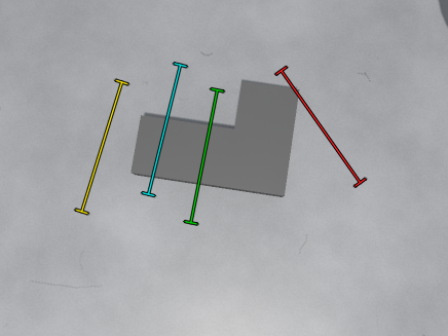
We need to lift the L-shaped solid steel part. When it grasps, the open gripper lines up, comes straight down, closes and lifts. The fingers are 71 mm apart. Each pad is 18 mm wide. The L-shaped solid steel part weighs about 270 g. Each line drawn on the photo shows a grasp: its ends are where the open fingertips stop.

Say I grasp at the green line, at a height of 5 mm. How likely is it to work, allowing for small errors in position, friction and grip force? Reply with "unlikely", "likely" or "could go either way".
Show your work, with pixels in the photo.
Open fingertips: (190, 222) and (217, 90)
Way in: clear.
The fingers overlap it by 6 mm from their tips.
Width at the pads: 30 mm
Once gripped, the pads press on it head-on.
Weight: about 270 g
Center of mass: (225, 145), 13 mm horizontally from the middle of where it's gripped
The pads can hold that.
Answer: likely
